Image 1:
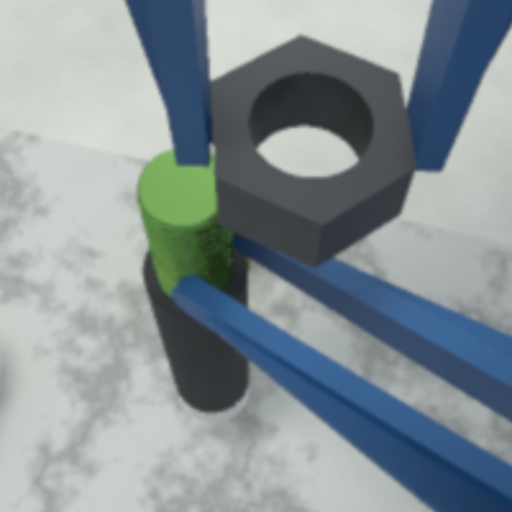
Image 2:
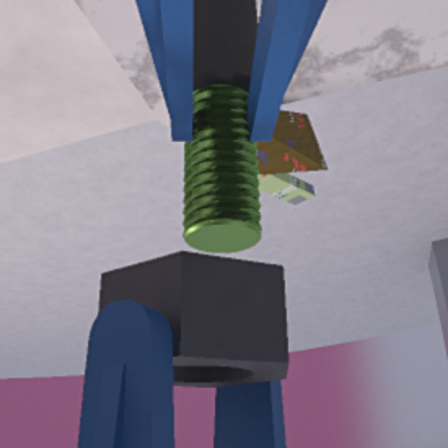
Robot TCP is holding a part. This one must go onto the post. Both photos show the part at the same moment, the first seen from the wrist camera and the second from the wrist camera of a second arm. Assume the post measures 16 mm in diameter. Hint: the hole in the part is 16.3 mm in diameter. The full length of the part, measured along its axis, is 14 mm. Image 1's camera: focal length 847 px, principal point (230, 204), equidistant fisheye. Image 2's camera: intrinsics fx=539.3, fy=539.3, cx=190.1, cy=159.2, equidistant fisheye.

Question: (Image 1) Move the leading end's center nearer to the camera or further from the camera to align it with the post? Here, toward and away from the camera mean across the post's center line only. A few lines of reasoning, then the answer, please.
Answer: Image 1: leading end at (305, 174), post at (182, 185)
Image 2: leading end at (197, 285), post at (222, 239)
Let g be the gap along the axis, d the offset away from image 1's camera, and s the offset to the right in image 1
s ≈ 18.8 mm
In image 1 it looks -0.9 mm out along the axis: 0.49 g + 0.86 d - 0.12 s = -0.9
In image 2 it looks 6.9 mm out along the axis: 0.92 g + 0.21 d - 0.33 s = 6.9
Solving: g = 16.0 mm, d = -7.5 mm
Final answer: Further
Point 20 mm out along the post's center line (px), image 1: (173, 118)
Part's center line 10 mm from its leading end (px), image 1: (309, 137)
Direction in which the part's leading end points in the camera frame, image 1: [0.02, 0.47, 0.88]
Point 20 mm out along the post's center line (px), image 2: (224, 339)
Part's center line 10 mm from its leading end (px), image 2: (197, 350)
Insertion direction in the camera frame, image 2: [0.01, -0.85, 0.53]
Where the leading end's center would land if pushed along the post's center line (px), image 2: (197, 192)
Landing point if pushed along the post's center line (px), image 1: (300, 224)
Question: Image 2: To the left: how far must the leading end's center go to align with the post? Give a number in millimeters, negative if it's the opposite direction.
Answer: -4.4
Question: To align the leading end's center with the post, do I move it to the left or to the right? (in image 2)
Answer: Right
